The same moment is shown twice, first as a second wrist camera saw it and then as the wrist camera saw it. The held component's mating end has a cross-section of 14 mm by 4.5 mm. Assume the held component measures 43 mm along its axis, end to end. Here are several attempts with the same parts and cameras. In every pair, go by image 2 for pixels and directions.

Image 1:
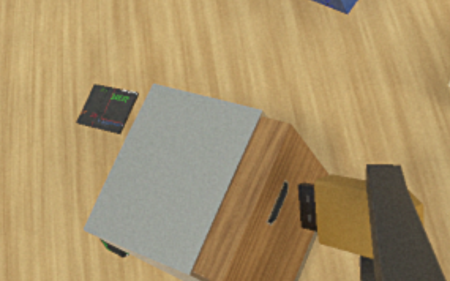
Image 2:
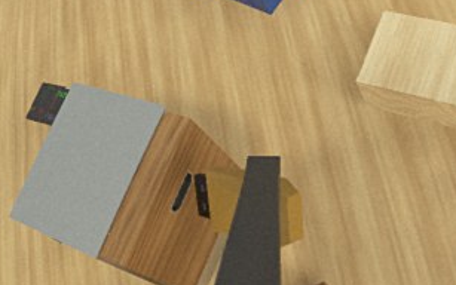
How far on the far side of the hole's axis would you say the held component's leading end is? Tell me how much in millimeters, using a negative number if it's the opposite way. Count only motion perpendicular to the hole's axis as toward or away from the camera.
-8.3
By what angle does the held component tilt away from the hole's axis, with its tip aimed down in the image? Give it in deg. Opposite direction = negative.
2

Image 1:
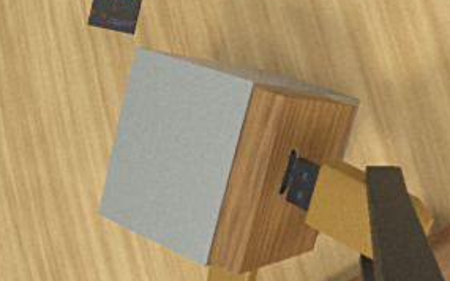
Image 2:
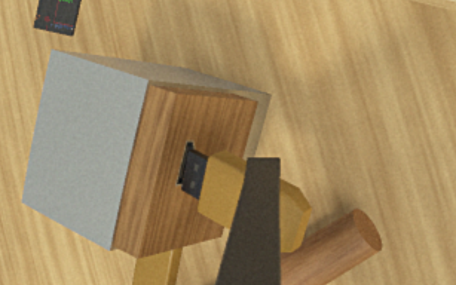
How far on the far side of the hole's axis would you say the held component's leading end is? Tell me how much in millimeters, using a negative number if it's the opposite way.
-5.0
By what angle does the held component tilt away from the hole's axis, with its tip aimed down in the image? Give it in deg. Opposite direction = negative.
-6
